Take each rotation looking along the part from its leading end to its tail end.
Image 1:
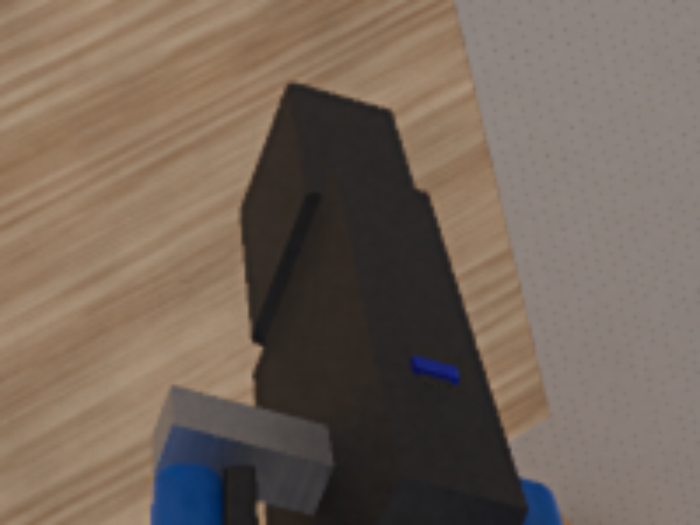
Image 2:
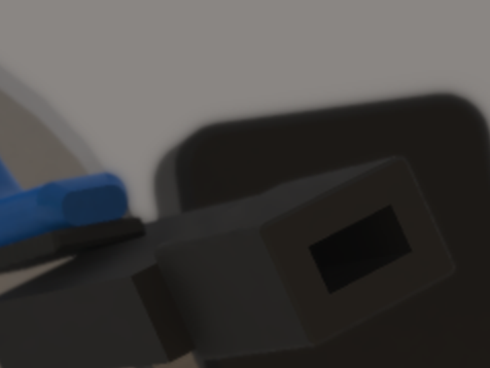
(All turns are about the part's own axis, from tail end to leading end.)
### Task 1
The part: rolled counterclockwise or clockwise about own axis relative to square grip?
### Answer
Counterclockwise
